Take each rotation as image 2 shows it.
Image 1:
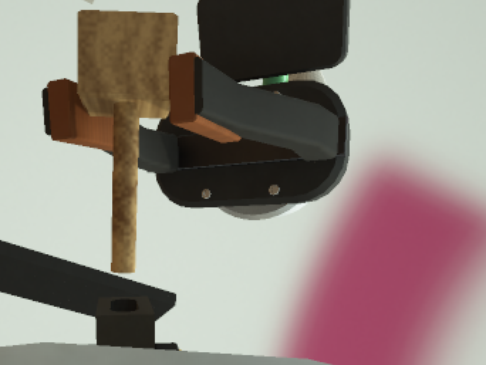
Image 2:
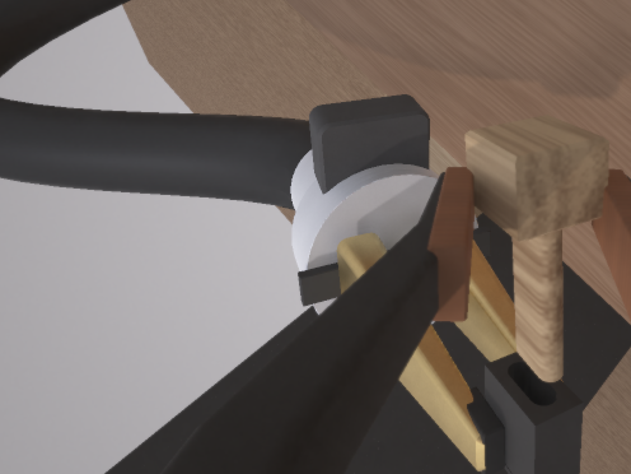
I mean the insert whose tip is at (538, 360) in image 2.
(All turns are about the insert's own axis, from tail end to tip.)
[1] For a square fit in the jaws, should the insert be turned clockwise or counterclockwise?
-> clockwise
